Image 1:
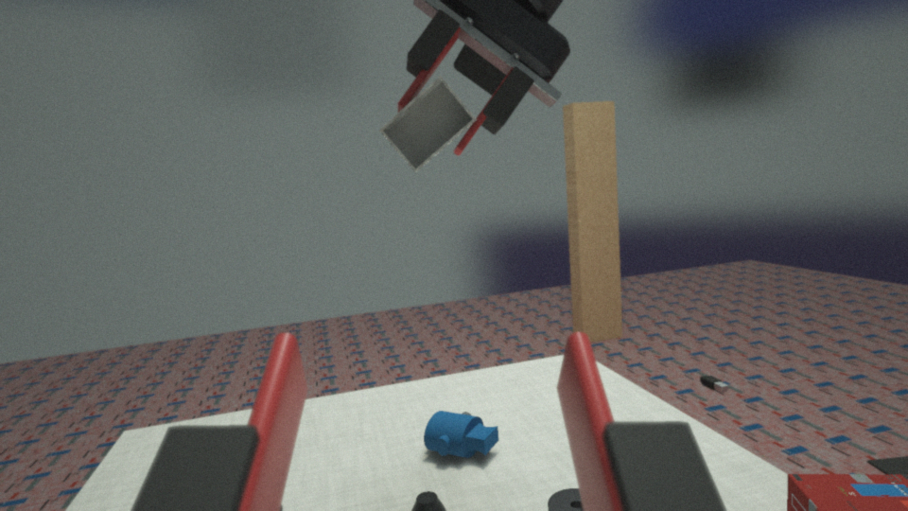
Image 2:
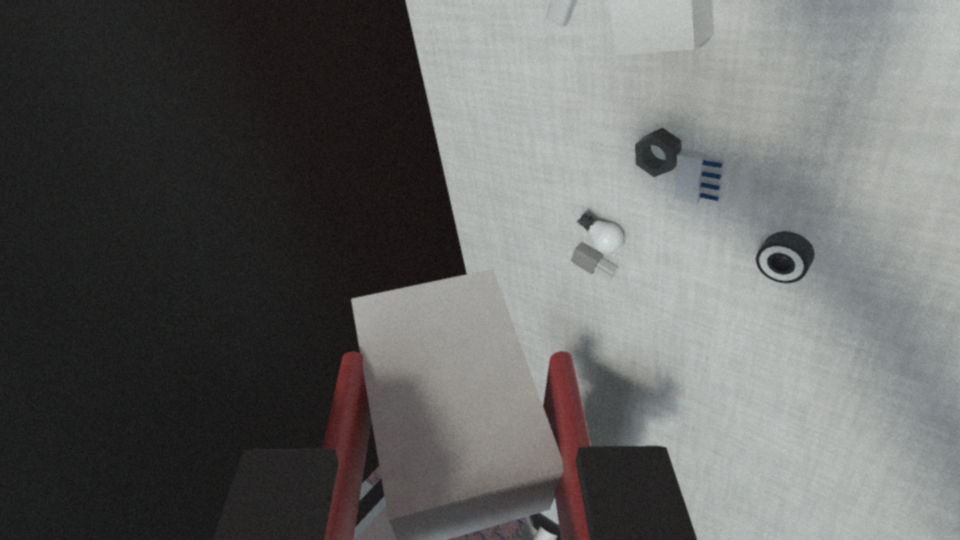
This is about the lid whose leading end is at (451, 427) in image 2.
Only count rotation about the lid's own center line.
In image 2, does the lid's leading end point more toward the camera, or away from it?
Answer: away
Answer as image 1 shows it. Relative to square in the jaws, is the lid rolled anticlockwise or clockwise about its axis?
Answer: clockwise
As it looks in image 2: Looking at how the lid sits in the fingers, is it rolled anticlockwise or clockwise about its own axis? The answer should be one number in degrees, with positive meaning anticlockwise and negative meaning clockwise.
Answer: 14
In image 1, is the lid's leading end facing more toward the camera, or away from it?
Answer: toward
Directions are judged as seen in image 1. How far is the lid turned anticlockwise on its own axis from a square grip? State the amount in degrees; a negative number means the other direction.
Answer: -14
